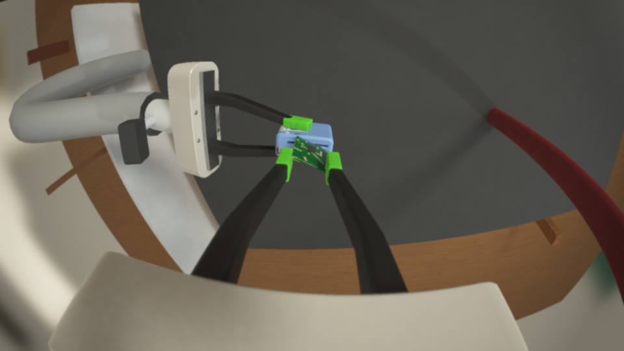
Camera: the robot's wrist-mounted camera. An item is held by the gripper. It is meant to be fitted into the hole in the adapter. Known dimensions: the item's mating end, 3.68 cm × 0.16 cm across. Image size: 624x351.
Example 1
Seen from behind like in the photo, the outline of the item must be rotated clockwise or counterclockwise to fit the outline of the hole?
counterclockwise
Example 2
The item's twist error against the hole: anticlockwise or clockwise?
The twist error is clockwise.
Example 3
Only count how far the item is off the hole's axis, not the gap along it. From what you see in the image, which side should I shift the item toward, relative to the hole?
The left
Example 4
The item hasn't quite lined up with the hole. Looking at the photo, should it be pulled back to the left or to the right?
It should be pulled back to the left.
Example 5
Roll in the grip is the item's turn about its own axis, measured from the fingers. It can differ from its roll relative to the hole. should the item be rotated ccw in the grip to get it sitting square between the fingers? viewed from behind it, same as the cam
yes
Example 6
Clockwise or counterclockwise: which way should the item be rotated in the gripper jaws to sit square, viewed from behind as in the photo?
Counterclockwise
